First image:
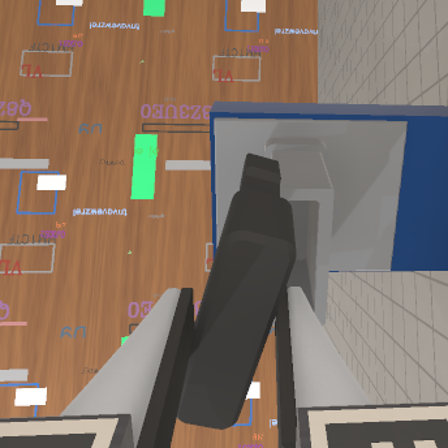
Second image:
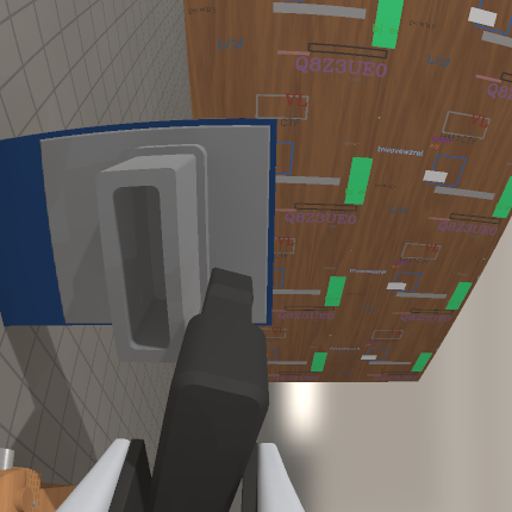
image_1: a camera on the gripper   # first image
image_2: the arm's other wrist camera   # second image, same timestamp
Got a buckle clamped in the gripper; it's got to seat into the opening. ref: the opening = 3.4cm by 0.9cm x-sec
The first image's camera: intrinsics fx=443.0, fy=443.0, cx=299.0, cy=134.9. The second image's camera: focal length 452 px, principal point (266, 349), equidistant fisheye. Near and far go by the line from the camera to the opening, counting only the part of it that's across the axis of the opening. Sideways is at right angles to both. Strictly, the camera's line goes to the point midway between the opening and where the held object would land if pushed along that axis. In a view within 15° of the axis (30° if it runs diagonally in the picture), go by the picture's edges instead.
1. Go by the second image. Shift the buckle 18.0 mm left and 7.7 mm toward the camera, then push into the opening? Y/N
No. Roll the buckle 16° counterclockwise, as seen from its back end. Then make that move, and push it straight in.

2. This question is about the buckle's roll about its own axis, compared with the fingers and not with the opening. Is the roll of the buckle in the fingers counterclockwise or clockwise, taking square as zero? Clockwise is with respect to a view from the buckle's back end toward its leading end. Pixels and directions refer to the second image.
clockwise
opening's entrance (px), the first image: (300, 260)
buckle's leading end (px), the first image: (246, 211)
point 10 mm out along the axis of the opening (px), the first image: (303, 285)
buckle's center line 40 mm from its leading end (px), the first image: (232, 330)
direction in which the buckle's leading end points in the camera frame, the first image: [-0.06, -0.30, 0.95]
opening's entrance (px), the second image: (142, 273)
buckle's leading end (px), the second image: (214, 338)
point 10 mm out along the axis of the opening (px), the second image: (128, 293)
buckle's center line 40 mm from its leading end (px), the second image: (193, 484)
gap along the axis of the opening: 0.2 mm
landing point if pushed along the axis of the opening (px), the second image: (214, 337)
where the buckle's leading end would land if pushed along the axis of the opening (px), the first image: (246, 211)

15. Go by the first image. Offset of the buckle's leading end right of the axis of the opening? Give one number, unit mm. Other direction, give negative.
-13.1

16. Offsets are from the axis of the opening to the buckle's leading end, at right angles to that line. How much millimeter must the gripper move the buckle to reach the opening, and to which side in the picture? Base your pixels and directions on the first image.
13.1 mm to the right

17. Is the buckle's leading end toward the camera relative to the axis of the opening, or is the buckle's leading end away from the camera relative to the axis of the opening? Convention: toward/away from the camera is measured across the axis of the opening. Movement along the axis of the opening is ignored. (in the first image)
toward

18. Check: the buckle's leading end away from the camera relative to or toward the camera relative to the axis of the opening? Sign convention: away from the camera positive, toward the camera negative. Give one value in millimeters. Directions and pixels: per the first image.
-14.6

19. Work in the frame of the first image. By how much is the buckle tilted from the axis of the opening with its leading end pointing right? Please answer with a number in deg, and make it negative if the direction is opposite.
+1
